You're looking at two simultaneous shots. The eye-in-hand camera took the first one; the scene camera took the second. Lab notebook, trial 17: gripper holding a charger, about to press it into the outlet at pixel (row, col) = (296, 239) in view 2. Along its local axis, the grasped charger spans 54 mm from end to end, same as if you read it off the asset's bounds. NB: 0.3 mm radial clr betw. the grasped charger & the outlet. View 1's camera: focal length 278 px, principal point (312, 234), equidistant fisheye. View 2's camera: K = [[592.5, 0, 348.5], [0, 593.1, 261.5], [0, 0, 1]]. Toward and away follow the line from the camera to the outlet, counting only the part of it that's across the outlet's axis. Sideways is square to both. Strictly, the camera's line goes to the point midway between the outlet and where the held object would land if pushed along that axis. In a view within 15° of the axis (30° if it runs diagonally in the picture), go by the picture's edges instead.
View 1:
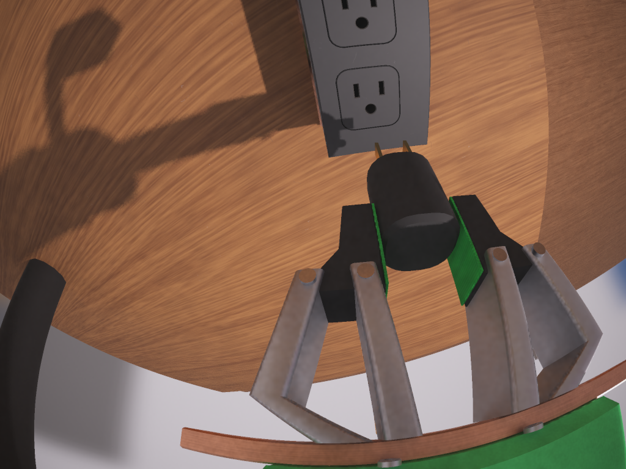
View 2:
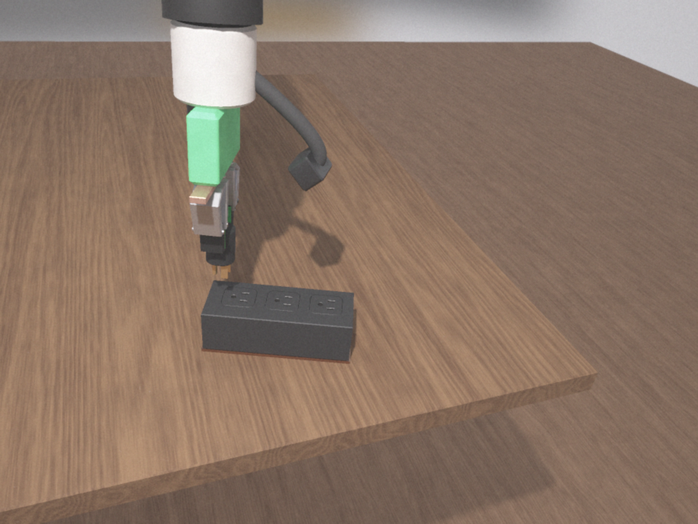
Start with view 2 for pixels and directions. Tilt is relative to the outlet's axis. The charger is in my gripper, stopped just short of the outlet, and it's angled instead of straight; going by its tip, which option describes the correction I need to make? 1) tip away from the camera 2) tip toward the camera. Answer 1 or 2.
1
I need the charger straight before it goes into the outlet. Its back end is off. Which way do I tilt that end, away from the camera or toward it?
Toward the camera.
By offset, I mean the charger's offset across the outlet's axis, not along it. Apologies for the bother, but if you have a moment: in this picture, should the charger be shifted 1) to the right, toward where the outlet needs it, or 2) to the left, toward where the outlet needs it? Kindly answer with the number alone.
1
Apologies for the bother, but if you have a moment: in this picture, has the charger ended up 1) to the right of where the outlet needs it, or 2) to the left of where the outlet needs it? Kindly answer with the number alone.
2
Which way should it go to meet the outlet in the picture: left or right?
Right
